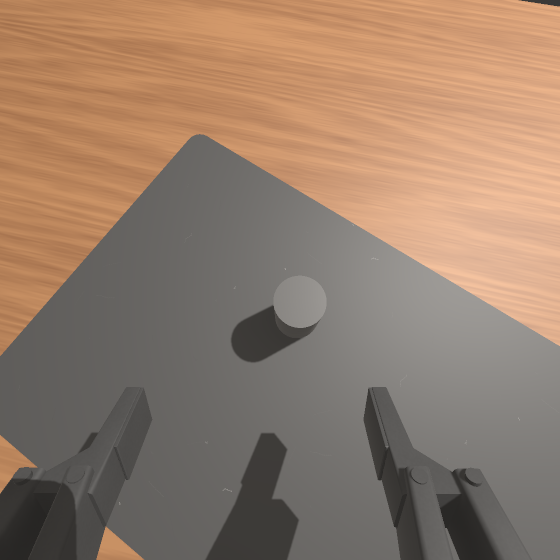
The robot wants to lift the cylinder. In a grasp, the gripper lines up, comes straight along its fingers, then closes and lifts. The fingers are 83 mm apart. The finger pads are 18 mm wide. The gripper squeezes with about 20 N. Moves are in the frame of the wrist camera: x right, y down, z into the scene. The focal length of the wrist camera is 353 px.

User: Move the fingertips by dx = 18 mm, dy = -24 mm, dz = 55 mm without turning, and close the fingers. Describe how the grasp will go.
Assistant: It's held firmly, and lifts cleanly.

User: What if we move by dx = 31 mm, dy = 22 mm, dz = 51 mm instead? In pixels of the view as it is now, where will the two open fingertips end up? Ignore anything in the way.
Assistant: (243, 411) and (401, 411)

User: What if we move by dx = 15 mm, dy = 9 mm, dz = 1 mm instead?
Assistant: (188, 425) and (403, 426)

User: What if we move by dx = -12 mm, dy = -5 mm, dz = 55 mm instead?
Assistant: (164, 358) and (319, 358)

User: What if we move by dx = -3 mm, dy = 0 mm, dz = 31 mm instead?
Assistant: (166, 380) and (343, 380)
